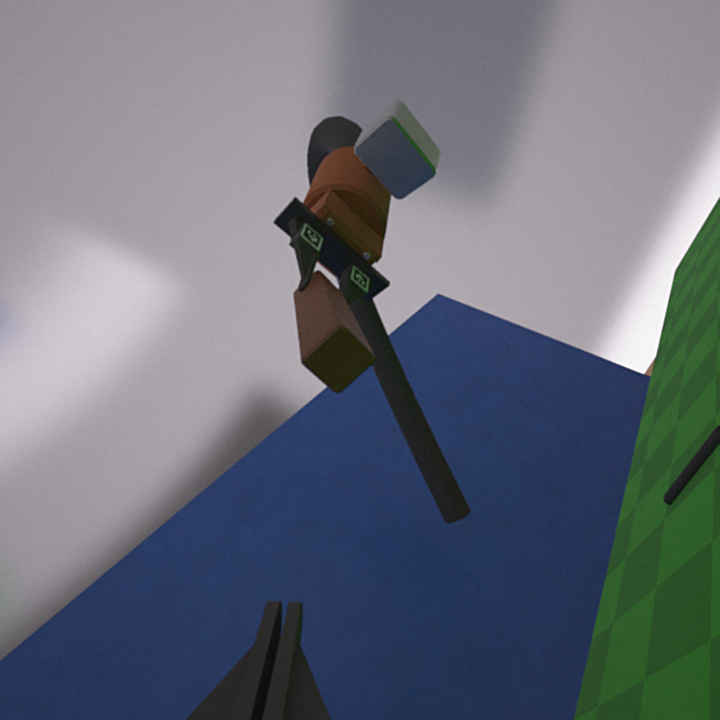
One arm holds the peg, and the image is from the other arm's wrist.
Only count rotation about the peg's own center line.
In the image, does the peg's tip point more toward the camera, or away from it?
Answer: Toward
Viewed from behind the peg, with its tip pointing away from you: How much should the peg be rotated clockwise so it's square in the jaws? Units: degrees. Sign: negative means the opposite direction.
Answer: 5.8
